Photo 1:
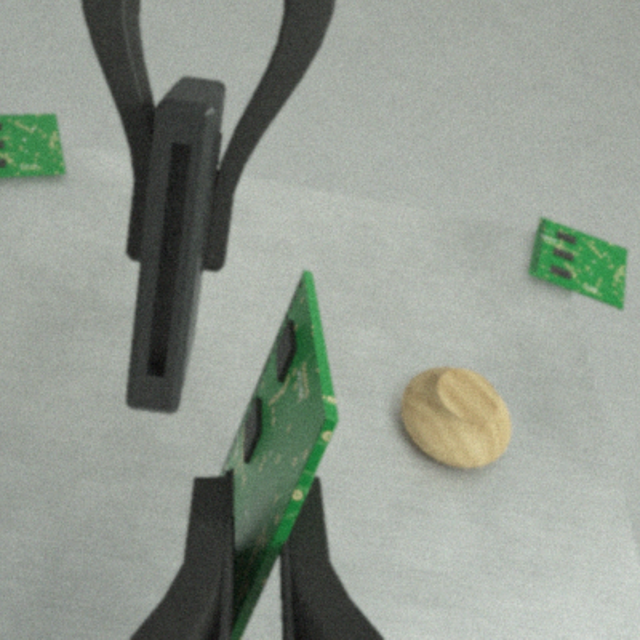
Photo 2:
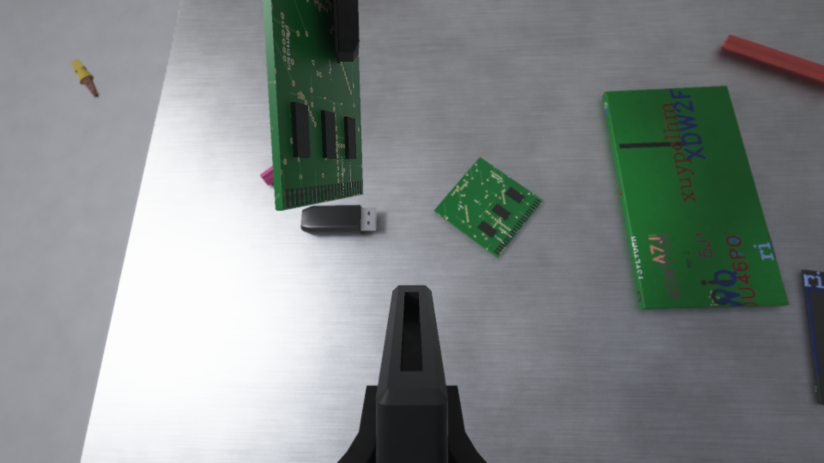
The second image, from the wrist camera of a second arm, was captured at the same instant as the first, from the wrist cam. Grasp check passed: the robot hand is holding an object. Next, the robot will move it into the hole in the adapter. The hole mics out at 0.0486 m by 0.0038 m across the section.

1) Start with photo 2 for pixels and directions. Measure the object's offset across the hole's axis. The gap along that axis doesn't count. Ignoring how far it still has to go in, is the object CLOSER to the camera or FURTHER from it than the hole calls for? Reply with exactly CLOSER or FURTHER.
FURTHER
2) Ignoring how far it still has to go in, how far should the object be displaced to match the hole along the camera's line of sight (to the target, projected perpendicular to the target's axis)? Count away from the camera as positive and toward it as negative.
-12.9 mm
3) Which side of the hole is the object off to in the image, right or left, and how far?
Left, 18.6 mm
